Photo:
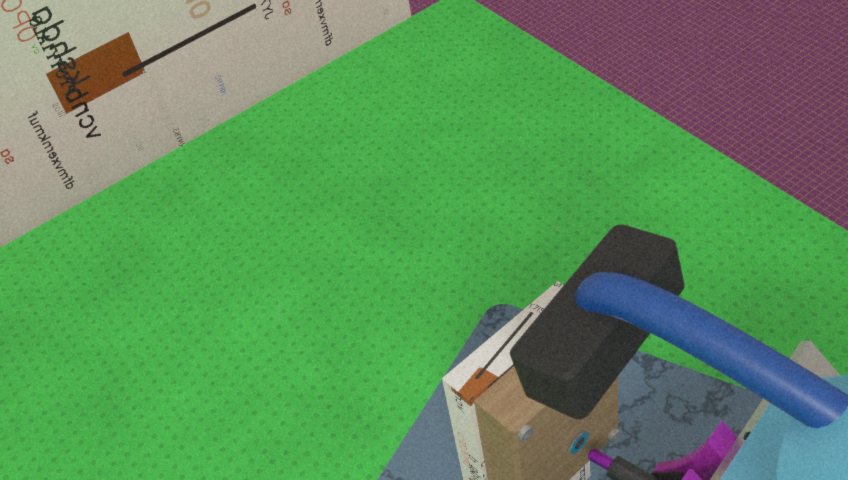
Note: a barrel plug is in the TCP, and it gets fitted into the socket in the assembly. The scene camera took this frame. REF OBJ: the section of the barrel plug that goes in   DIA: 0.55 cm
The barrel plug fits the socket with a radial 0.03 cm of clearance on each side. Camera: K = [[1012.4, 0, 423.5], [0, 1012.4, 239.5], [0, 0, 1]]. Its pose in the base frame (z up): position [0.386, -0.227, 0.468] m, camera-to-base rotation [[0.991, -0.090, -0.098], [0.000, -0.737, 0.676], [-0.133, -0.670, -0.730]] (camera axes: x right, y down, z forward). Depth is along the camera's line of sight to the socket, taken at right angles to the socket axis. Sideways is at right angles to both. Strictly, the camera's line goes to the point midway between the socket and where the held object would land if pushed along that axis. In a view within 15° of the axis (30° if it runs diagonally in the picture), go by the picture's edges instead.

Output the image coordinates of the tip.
(590, 453)

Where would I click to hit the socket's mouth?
(579, 443)

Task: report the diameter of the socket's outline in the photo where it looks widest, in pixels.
15 px

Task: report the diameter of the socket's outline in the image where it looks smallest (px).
5 px

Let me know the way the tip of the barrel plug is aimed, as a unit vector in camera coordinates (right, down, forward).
[-0.77, -0.38, 0.51]

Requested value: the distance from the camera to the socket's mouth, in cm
43.3 cm

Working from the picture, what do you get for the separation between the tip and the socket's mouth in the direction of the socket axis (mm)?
6.5 mm

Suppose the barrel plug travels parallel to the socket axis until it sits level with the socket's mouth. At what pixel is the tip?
(578, 443)

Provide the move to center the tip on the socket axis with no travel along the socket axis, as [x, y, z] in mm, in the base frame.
[0.5, 0.5, -0.7]

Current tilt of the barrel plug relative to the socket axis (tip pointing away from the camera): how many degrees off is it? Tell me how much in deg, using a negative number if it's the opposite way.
-3

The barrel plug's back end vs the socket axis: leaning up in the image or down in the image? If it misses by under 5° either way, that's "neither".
Up

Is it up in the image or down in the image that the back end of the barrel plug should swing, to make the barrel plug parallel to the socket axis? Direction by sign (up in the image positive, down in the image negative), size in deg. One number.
-8

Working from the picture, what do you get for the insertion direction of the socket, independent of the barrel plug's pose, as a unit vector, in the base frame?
[-0.67, 0.74, 0.00]

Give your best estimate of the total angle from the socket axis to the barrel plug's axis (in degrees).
9°
